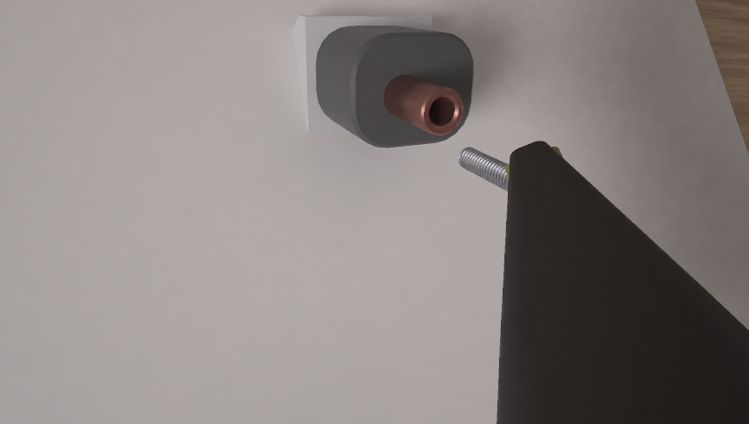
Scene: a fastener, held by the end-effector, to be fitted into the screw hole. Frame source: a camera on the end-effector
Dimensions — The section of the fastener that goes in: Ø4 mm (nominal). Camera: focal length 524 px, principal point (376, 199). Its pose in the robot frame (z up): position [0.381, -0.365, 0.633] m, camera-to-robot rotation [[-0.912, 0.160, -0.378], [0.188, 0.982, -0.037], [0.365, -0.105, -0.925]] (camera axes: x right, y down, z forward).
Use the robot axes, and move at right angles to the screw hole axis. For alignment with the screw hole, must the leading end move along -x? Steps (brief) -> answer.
Move toward the bottom of the picture ≈ -5.7 mm, along [0.44, 0.80, -0.40]
Move to the far side ≈ -3.8 mm, along [-0.90, 0.40, -0.19]
x: -5.7 × 0.44 + -3.8 × -0.9 = 0.9 mm
Answer: No

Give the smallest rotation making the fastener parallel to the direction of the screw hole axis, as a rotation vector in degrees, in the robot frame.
[0, 0, 0]

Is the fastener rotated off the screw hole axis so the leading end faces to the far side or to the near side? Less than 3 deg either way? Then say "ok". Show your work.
Leading end at (466, 157)
10 mm back along its center line: (500, 174)
If it were straight, that would be at (500, 174)
The difference has a component of 0.0 px to the near side
At about 4.74 px/mm, that's 0.0 / 4.74 = 0.0 mm
Its tail end leans asin(0.0 / 10) = 0° that way
Answer: ok

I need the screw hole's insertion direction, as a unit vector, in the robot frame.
[-0.01, -0.44, -0.90]

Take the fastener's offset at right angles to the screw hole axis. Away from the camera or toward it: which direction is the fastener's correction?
Toward the camera.

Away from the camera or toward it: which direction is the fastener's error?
Away from the camera.

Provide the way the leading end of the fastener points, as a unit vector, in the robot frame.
[-0.01, -0.44, -0.90]

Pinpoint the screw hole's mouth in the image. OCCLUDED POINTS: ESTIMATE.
(443, 112)

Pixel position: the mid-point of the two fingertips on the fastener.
(545, 194)

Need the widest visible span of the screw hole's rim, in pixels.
30

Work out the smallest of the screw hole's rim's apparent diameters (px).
25

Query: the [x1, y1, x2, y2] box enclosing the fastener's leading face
[457, 146, 476, 167]

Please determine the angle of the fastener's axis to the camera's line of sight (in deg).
37

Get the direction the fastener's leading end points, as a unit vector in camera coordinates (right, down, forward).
[-0.40, -0.34, 0.85]

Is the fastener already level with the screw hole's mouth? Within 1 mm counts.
No

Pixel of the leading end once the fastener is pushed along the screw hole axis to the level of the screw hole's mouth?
(446, 147)
